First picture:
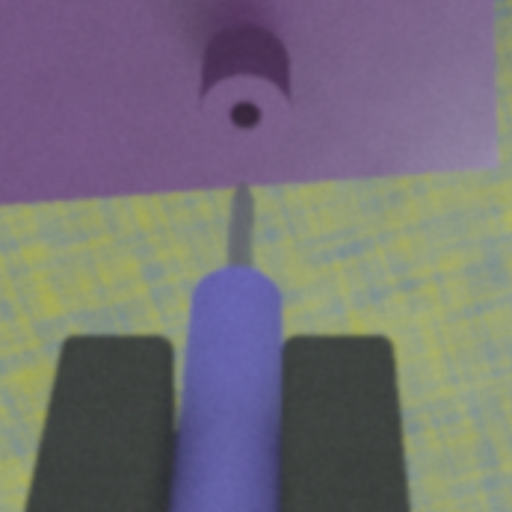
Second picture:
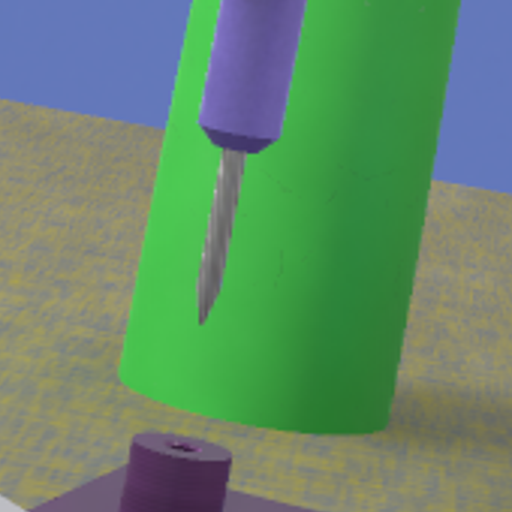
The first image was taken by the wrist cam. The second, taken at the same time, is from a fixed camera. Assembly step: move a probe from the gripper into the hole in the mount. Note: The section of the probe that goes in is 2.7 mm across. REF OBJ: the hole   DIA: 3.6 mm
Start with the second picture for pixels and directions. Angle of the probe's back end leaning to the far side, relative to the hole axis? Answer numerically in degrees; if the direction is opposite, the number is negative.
1
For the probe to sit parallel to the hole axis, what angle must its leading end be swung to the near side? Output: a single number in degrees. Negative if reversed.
-1
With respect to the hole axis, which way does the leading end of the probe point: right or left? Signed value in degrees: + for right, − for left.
-1
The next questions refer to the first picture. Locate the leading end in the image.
x=243, y=181
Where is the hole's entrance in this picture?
x=244, y=116
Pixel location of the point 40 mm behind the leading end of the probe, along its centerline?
x=229, y=439
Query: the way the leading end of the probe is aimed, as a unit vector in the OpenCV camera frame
[0.00, -0.36, 0.93]
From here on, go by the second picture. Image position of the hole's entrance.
x=182, y=446
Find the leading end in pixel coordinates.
x=201, y=324
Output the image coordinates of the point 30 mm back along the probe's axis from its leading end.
x=253, y=55
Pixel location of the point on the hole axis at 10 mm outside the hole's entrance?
x=198, y=358
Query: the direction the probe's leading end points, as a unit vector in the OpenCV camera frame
[-0.19, 0.97, 0.15]
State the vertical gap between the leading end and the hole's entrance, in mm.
13.7 mm
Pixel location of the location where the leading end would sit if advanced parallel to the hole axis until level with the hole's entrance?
x=179, y=445
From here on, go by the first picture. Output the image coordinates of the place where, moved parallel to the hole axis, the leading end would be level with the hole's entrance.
x=244, y=118
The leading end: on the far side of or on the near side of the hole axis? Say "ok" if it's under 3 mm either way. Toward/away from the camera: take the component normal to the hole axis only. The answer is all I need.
ok
